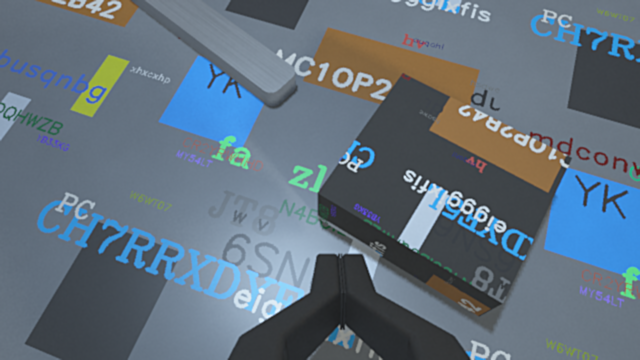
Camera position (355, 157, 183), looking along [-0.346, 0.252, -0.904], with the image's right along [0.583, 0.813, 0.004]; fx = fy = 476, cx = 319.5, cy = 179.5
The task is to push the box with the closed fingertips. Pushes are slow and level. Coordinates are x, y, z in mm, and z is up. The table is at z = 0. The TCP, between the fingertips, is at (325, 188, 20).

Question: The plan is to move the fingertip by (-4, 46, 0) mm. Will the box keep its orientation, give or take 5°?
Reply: Yes.
